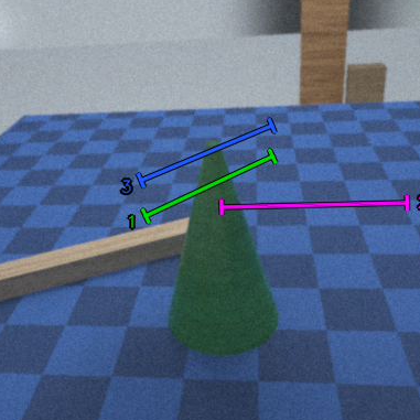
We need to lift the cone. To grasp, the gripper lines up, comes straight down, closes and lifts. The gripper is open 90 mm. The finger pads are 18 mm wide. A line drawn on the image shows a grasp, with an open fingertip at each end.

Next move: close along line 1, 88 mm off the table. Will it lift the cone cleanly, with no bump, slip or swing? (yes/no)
yes
